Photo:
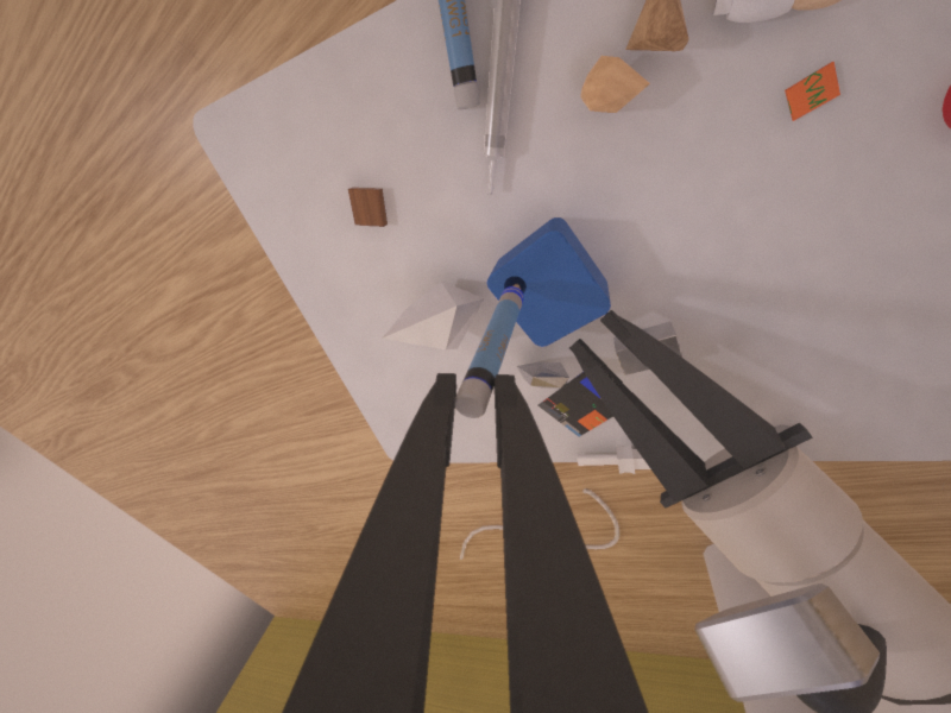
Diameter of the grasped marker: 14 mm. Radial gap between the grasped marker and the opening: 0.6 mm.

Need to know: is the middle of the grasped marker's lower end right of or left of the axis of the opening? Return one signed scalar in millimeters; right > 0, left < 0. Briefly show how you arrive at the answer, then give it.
Leading end at (517, 284), opening at (515, 286)
Gap along the axis ≈ 0.2 mm
Pushed straight in, it lands at (517, 284)
Its miss has a component of 1.7 px right
Scale that way ≈ 1.49 px/mm
Offset = 1.7 / 1.49 = 1.1 mm
=> 1.1

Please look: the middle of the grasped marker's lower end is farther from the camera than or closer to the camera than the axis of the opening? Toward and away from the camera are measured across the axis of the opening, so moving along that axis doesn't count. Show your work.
Leading end at (517, 284), opening at (515, 286)
Gap along the axis ≈ 0.2 mm
Pushed straight in, it lands at (517, 284)
Its miss has a component of 3.0 px closer to the camera
Scale that way ≈ 1.39 px/mm
Offset = 3.0 / 1.39 = 2.2 mm
=> Closer

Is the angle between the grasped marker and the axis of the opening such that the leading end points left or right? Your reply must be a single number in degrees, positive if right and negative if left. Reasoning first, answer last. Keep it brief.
Leading end at (517, 284)
50 mm back along its center line: (502, 323)
If it were straight, that would be at (504, 320)
The difference has a component of 1.1 px left
At about 1.79 px/mm, that's 1.1 / 1.79 = 0.6 mm
Its tail end leans asin(0.6 / 50) = 1° that way, so its leading end points right
=> 1

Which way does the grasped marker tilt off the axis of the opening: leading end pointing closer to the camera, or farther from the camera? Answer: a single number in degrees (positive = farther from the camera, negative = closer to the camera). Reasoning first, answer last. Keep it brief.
If it were straight, the grasped marker would be seen about 24° from end-on
It's seen about 27° from end-on
Its tail end leans 27 - 24 = 3° farther from the camera, so its leading end points closer to the camera
=> -3

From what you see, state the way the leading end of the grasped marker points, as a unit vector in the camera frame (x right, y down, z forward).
[0.26, -0.59, 0.76]
